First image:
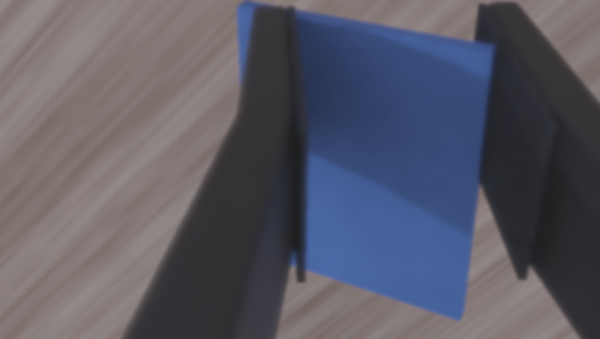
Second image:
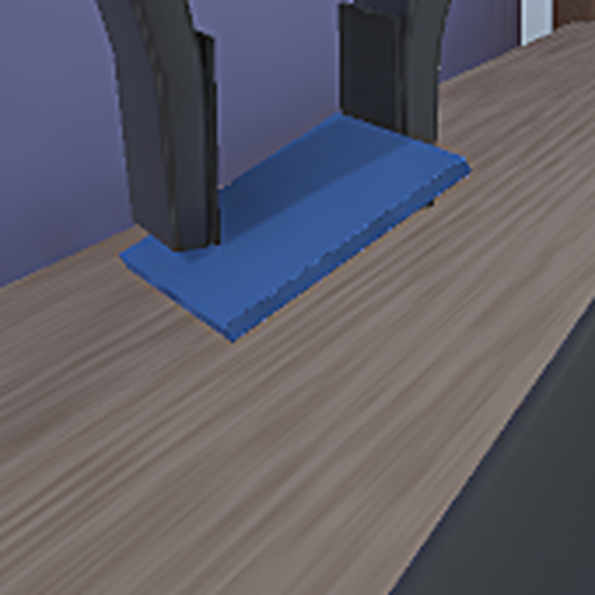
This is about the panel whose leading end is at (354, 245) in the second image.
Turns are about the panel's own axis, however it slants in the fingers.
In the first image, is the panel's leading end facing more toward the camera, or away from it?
Away

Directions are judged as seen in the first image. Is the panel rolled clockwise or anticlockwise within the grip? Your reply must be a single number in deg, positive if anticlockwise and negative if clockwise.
-27
